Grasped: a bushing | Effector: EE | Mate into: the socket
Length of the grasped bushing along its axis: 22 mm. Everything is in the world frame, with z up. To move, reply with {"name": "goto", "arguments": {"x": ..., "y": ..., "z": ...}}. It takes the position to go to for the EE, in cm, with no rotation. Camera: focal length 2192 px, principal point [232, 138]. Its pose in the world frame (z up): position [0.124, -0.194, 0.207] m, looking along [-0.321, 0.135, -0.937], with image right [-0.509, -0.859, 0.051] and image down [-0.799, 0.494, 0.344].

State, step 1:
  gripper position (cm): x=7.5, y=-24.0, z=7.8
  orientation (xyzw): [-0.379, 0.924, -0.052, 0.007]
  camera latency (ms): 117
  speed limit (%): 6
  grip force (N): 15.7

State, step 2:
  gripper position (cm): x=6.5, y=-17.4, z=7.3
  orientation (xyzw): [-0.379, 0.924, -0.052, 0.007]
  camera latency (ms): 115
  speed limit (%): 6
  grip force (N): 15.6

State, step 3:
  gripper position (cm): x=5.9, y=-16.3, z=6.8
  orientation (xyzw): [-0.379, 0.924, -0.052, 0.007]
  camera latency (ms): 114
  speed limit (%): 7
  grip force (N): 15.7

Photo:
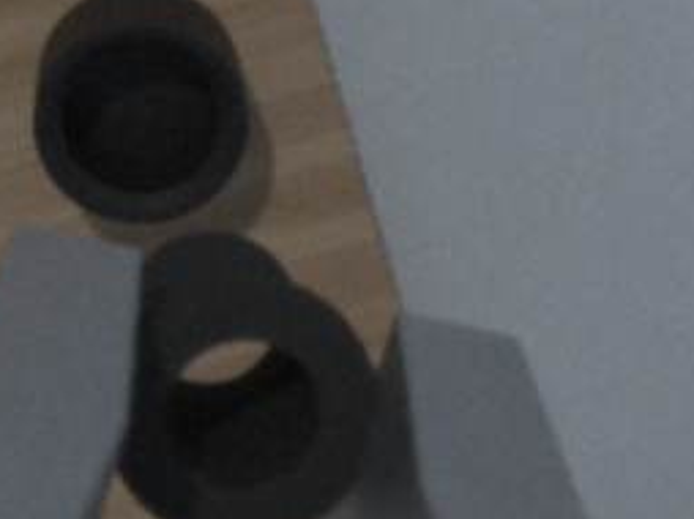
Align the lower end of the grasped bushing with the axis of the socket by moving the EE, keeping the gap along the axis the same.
{"name": "goto", "arguments": {"x": 6.5, "y": -16.1, "z": 6.8}}
